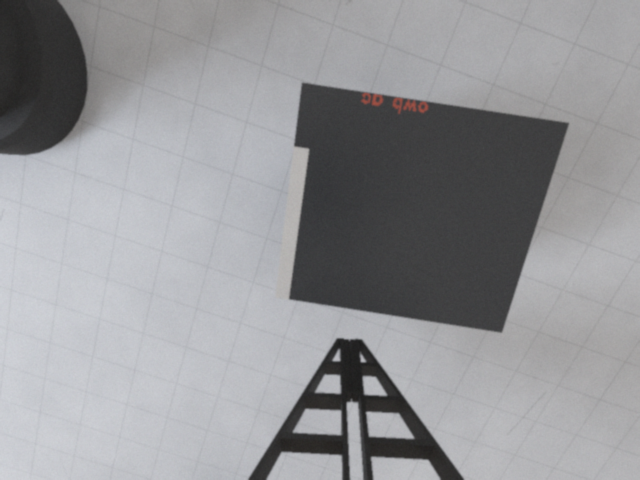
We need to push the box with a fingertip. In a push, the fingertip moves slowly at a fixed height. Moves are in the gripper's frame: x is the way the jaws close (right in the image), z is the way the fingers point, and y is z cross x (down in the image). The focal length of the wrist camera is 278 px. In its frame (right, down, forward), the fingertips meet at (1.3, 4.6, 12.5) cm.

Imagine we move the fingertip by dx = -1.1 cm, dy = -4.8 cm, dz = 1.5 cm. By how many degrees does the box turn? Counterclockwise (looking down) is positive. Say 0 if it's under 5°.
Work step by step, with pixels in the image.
The push goes from (349, 342) to (328, 232).
In the image, it goes mostly up.
The center of mass is at (381, 204).
The push's line passes left of the center of mass.
Pushing up, left of the center of mass, turns it clockwise.
Answer: -16
